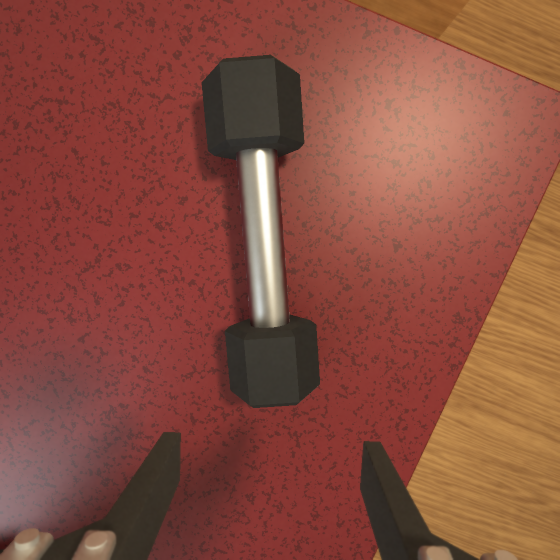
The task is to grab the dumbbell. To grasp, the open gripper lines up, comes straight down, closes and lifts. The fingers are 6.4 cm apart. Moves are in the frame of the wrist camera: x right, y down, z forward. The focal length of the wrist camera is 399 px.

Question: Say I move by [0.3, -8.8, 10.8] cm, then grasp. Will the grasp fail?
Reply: No

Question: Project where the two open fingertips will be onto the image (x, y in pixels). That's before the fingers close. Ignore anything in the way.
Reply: [229, 238] and [331, 243]
